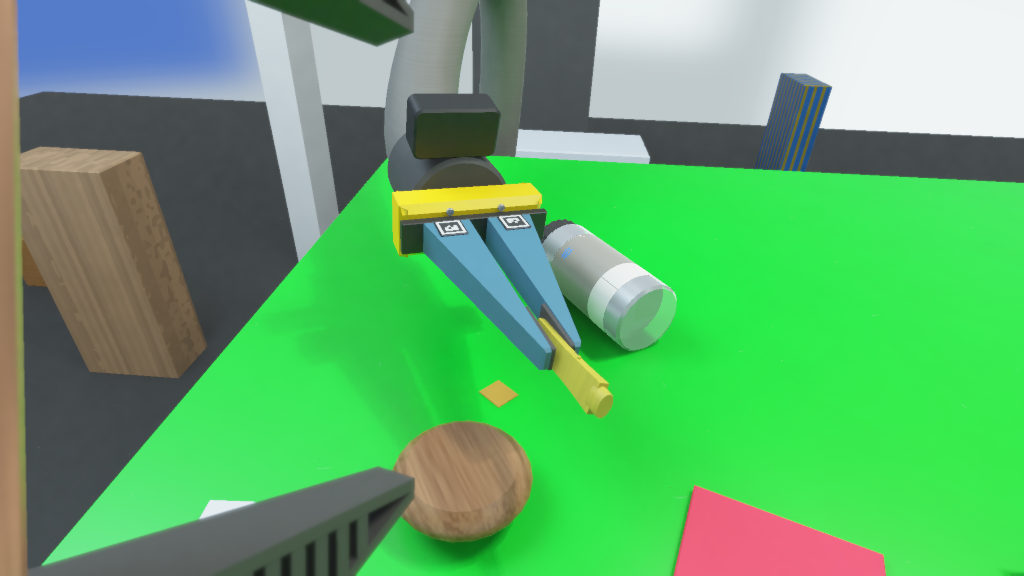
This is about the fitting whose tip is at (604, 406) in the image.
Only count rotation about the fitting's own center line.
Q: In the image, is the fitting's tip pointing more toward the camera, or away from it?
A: Toward

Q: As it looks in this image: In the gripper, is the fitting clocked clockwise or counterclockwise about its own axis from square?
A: Clockwise

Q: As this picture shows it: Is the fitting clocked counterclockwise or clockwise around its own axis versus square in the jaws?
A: Clockwise
